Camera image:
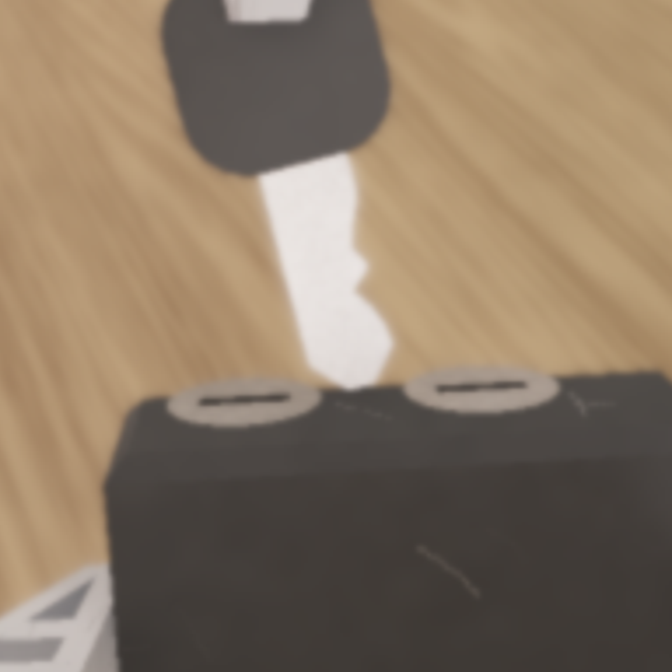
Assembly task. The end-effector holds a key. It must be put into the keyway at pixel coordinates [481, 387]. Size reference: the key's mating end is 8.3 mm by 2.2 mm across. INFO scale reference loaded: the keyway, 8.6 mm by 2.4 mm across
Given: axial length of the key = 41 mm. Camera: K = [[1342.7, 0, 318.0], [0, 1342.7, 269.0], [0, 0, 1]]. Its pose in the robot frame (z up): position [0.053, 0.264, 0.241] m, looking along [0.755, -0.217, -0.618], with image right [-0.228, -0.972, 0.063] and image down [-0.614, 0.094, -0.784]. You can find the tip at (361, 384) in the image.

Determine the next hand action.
Tilt the key's tail end 12.9° to the right and 10.2° toward the viewer, pivoting on its tip. Turn it 2.9° anticlockwise, as seen from its tail end. Shift the key 11.2 mm to the right. Then guide it straight in.
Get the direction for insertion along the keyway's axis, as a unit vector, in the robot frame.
[-0.45, 0.00, -0.89]
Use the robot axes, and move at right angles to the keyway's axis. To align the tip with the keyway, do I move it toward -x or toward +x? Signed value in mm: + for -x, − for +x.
2.9
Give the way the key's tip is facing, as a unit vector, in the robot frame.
[-0.64, -0.16, -0.76]
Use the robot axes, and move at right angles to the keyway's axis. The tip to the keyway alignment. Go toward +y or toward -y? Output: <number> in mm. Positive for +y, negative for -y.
-10.8
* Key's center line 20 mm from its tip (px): (307, 179)
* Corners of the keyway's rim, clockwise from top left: (434, 386), (524, 381), (529, 388), (437, 393)
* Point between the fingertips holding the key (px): (253, 18)
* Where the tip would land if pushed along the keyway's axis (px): (361, 390)
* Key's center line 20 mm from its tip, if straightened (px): (352, 174)
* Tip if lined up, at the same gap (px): (481, 381)
